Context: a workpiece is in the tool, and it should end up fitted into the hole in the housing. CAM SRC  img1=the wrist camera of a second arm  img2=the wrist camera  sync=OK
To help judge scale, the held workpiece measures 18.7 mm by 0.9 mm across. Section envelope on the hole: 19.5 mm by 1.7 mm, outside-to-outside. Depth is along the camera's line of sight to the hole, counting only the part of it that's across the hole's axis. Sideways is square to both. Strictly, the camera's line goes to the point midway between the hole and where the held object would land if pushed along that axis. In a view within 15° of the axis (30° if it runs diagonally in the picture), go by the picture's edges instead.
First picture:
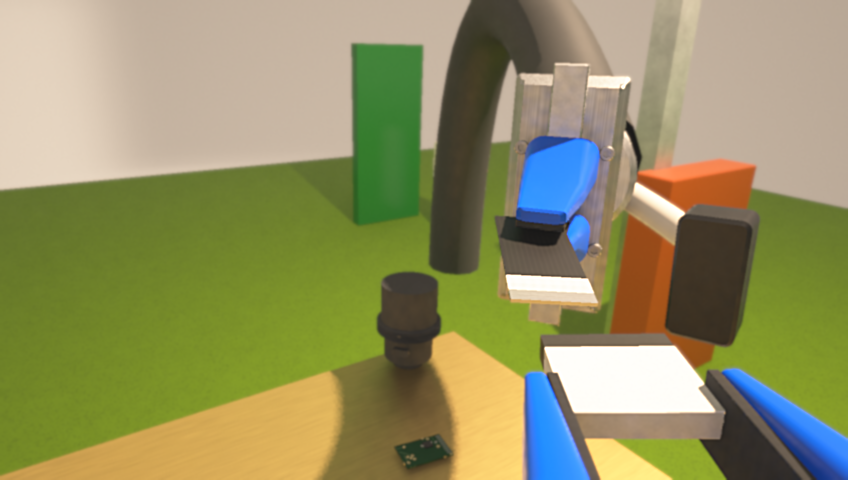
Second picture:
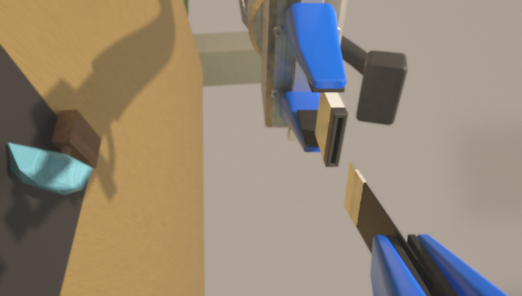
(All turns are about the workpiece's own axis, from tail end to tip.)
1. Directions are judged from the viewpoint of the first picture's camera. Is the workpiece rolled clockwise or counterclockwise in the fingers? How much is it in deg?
0 degrees
